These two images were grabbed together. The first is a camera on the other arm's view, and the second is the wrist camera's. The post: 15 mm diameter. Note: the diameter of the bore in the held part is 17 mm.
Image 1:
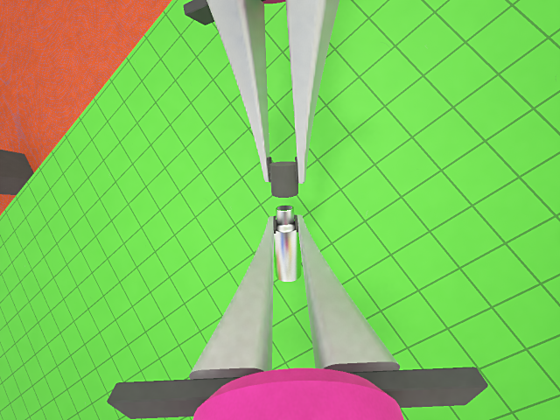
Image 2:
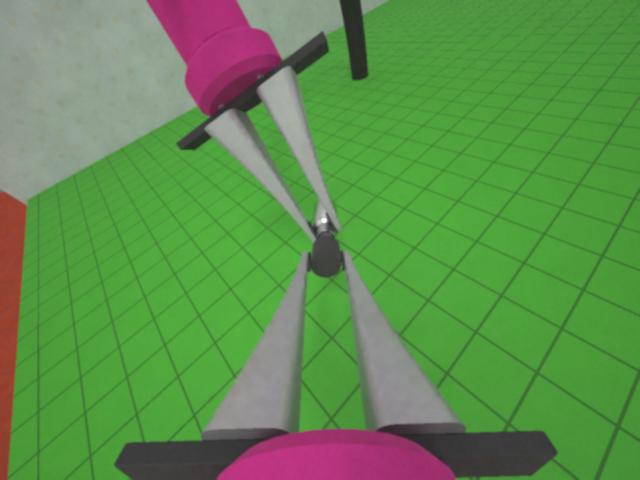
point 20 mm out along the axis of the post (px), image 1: (283, 183)
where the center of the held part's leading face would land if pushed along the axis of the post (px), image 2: (326, 240)
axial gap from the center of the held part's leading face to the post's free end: 11 mm
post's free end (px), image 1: (284, 207)
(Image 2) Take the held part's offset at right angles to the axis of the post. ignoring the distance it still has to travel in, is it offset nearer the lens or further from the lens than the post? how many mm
further from the lens, 2 mm
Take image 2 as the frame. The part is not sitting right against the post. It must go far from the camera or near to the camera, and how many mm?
Near to the camera, by 2 mm.
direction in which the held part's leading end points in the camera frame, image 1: [0.04, 0.92, 0.39]
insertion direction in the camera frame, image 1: [0.06, 0.93, 0.36]
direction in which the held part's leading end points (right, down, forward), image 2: [0.03, -0.50, 0.87]
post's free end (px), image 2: (325, 238)
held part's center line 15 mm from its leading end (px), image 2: (325, 258)
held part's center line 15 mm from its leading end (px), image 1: (284, 175)
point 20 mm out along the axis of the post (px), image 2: (326, 251)
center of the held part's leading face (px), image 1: (284, 193)
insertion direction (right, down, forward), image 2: [0.00, -0.52, 0.86]
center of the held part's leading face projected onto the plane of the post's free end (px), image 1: (285, 207)
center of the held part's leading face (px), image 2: (326, 247)
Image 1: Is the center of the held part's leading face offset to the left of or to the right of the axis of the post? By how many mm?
1 mm right
